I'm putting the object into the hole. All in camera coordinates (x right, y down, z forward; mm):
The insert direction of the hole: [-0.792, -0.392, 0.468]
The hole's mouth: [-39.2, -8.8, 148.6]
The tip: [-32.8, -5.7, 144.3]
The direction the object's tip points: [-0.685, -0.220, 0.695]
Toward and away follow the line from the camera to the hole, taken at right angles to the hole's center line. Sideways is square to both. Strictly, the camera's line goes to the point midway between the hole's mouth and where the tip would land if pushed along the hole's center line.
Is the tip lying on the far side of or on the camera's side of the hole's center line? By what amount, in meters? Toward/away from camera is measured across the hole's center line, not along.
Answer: 0.0005 m to the camera's side

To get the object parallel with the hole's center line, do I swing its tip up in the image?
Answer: yes

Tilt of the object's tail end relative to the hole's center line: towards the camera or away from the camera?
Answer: towards
